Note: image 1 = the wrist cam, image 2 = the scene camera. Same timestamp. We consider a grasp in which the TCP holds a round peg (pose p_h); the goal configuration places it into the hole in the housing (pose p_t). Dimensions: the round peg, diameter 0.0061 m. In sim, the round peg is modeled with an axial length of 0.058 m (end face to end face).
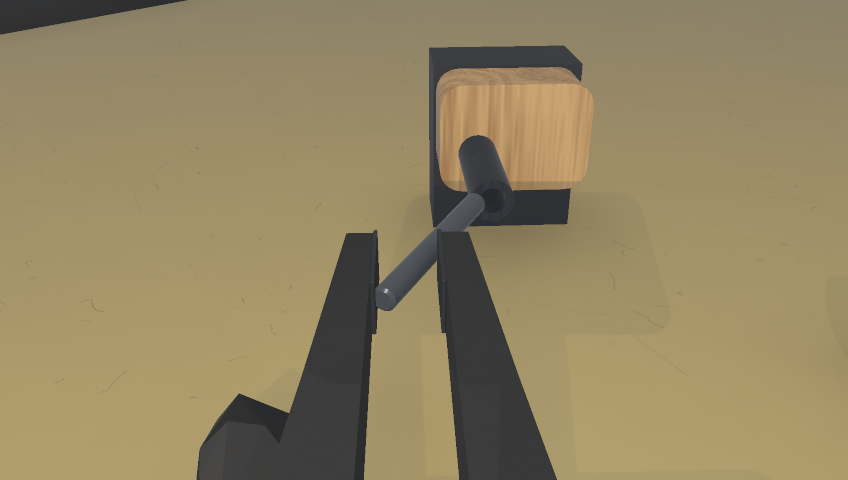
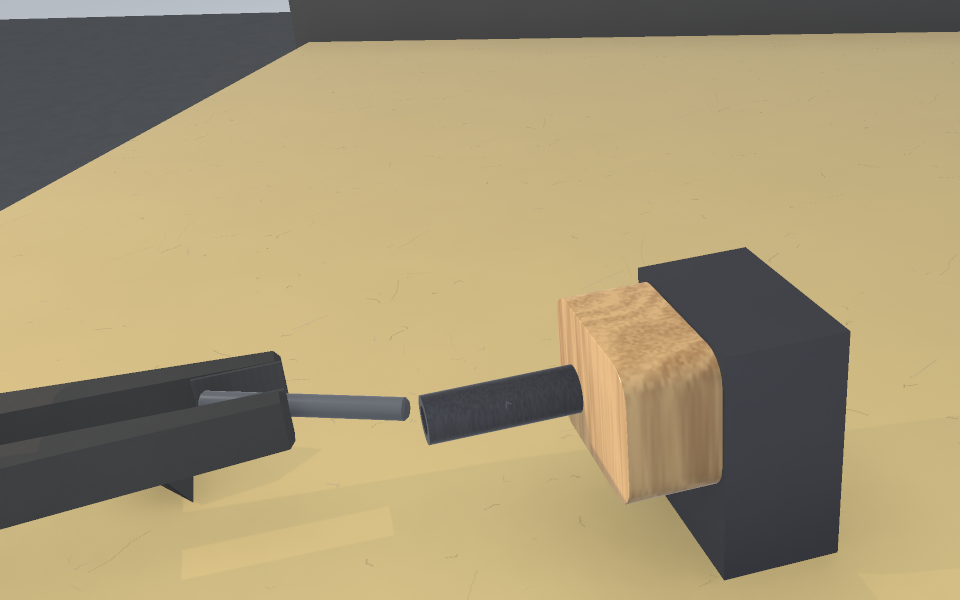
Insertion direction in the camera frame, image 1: [-0.04, -0.46, 0.89]
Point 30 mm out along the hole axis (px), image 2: (305, 445)
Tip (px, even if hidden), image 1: (475, 202)
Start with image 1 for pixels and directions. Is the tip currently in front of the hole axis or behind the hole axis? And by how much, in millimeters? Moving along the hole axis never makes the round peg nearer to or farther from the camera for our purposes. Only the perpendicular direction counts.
2.5 mm in front
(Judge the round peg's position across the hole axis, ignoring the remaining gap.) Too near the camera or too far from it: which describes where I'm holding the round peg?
Too near the camera.
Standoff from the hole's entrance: 3.2 mm
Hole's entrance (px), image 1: (492, 200)
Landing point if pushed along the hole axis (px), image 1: (474, 197)
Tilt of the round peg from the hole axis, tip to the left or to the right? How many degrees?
26° right
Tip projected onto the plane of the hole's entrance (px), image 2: (419, 406)
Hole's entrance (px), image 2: (424, 420)
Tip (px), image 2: (407, 409)
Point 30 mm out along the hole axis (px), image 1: (507, 248)
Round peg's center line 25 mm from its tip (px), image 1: (440, 239)
